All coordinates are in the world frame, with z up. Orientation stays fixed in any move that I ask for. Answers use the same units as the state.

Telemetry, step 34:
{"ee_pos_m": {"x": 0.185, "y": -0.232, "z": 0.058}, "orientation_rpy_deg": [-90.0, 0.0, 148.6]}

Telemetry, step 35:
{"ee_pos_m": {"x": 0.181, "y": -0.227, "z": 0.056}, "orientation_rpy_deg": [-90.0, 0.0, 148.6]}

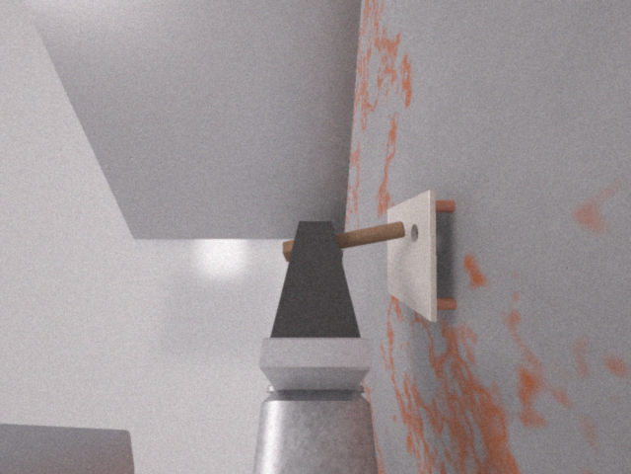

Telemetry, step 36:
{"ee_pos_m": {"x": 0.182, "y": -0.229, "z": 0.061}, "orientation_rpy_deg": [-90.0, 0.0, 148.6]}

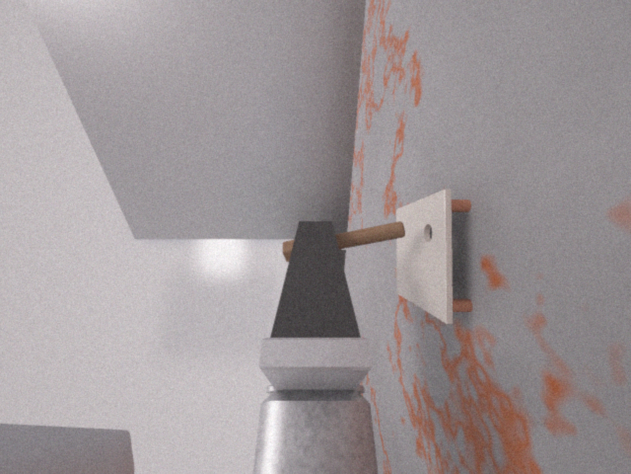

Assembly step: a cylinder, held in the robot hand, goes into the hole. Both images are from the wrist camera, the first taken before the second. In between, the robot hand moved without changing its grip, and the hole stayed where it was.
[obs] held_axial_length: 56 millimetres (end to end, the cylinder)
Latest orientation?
[-90.0, 0.0, 148.6]
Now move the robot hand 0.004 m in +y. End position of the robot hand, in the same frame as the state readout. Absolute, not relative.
{"x": 0.182, "y": -0.225, "z": 0.061}
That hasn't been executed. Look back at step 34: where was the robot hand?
{"x": 0.185, "y": -0.232, "z": 0.058}
